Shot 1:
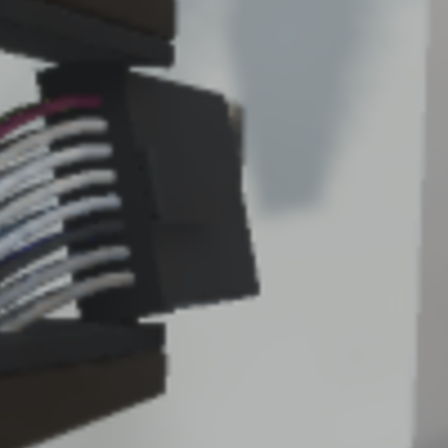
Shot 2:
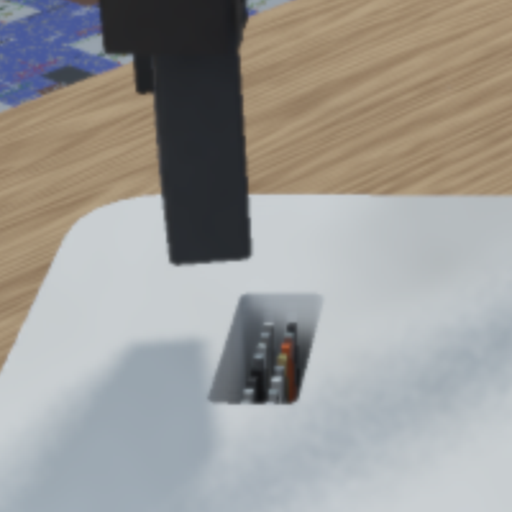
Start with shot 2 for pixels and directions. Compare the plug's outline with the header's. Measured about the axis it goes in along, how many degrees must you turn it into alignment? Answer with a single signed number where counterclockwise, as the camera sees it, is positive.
-12 degrees
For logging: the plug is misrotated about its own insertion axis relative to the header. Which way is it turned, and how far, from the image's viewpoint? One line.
counterclockwise 12 degrees
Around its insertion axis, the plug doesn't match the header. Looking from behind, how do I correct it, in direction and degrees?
Clockwise by 12°
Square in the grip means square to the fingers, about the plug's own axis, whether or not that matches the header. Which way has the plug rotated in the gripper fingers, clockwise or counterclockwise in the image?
Counterclockwise
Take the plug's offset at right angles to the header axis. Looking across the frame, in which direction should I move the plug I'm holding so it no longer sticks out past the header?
To the right.
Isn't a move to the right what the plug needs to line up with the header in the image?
Yes
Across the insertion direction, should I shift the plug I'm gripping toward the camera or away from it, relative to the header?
I should shift it toward the camera.
